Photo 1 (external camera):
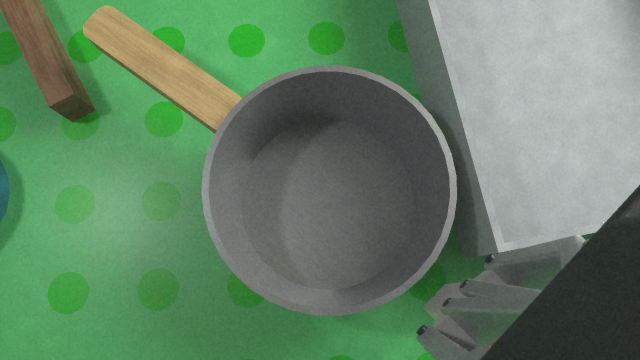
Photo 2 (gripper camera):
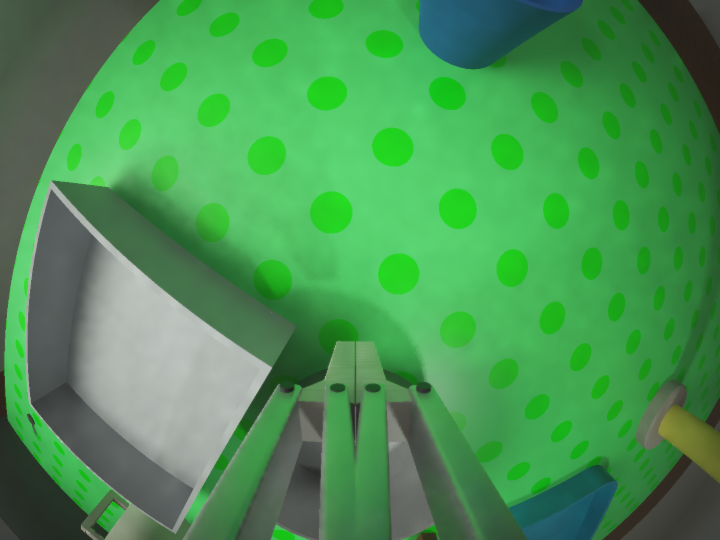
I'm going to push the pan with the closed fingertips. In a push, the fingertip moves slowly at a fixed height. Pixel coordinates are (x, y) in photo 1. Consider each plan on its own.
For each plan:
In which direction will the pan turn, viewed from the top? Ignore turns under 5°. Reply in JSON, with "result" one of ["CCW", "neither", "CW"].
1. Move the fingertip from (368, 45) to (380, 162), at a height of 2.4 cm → {"result": "CW"}
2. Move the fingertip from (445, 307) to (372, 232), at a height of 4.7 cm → {"result": "neither"}
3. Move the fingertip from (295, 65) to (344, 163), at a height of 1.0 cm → {"result": "CW"}
